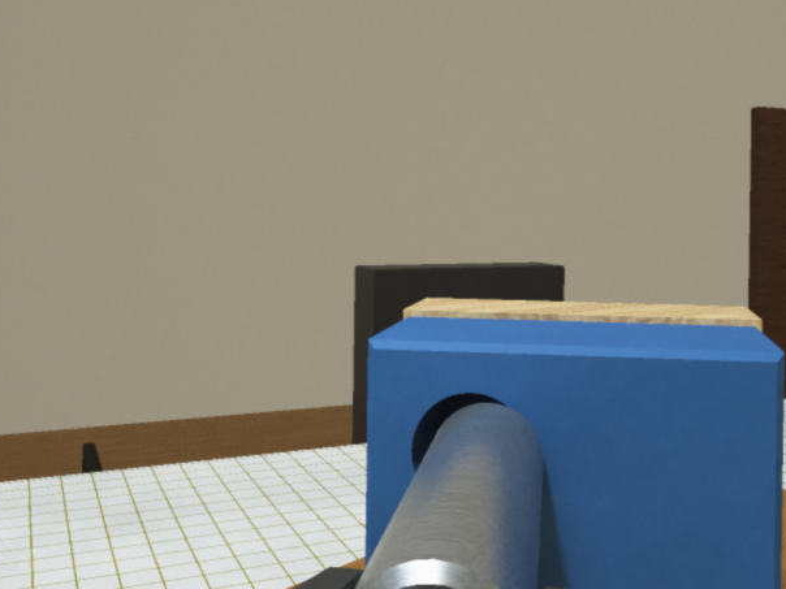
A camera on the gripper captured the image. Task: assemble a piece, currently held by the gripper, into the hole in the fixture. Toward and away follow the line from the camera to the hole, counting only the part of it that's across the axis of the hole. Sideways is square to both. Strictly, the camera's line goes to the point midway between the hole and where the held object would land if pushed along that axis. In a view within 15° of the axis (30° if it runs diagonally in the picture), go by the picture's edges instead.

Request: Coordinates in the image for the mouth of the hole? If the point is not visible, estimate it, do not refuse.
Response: [470, 452]

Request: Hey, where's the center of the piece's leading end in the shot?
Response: [487, 456]

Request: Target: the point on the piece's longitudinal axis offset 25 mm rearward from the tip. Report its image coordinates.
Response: [478, 491]

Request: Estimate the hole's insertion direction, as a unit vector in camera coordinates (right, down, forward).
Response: [0.12, 0.00, 0.99]

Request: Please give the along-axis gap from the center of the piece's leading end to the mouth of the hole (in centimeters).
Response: 0.08

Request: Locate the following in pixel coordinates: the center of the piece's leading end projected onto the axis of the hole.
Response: [470, 453]

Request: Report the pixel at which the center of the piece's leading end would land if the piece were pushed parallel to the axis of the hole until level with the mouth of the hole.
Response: [488, 455]

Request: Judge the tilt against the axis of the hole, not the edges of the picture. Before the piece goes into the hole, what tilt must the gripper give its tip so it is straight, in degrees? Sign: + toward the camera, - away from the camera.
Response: +1.8°

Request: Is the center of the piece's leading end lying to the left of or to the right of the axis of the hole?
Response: right

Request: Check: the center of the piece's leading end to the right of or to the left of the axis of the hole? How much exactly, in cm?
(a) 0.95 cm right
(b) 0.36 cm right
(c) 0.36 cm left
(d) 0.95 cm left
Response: b

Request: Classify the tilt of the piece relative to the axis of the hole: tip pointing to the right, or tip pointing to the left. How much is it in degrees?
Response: 2.9° left
